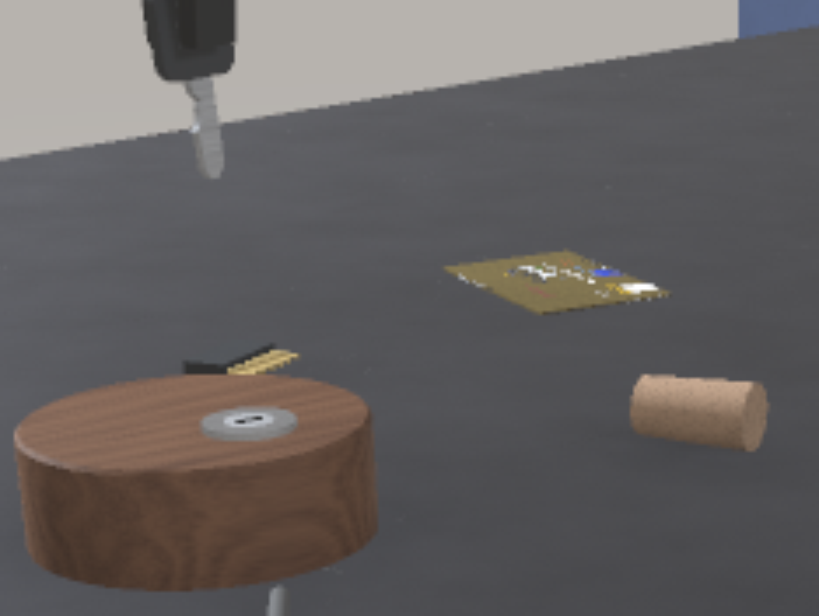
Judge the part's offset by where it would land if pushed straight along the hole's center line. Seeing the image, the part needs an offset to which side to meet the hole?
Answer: The right
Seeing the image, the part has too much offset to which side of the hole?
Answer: The left
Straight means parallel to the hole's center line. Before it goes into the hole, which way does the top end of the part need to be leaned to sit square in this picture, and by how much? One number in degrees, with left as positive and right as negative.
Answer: -4°
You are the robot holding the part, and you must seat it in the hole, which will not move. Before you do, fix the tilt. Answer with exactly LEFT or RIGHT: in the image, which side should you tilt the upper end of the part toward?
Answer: RIGHT
